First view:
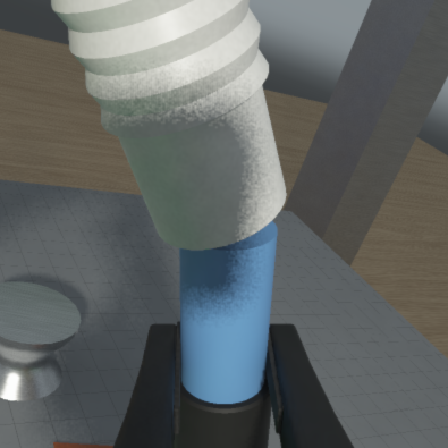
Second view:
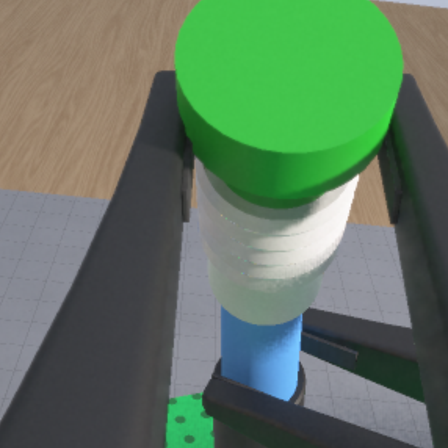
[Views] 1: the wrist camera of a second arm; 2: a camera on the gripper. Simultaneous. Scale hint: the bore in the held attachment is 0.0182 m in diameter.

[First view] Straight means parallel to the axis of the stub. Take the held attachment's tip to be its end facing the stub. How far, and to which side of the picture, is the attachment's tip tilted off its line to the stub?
16.5° to the right

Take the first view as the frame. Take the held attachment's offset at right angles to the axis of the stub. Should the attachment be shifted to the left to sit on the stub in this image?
No

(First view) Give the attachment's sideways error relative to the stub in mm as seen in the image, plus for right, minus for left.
-1.5 mm

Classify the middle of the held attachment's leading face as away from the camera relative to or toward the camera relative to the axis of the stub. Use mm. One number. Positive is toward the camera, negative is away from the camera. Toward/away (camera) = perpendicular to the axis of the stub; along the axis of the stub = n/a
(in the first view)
1.2

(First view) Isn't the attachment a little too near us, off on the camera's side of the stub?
Yes

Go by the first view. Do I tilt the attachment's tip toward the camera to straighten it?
Yes.

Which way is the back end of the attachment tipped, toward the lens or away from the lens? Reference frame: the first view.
Toward the lens

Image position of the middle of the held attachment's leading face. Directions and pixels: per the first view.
[220, 208]

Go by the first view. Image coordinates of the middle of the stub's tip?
[228, 227]

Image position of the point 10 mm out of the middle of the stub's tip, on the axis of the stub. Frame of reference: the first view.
[230, 174]

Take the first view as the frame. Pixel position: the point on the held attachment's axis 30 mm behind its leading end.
[164, 34]

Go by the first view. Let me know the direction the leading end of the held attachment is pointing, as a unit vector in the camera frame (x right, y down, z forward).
[0.29, 0.70, 0.66]

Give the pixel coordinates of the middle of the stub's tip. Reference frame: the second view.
[262, 276]

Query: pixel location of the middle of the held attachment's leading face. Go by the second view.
[265, 269]

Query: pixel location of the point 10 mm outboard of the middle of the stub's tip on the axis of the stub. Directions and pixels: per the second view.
[264, 242]

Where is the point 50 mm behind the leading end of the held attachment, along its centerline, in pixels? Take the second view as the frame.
[279, 140]

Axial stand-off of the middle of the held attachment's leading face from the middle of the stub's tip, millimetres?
4.2 mm

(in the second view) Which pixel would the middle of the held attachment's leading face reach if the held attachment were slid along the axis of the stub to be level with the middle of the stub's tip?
[264, 283]

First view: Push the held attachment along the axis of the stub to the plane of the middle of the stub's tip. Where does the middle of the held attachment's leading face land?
[219, 230]
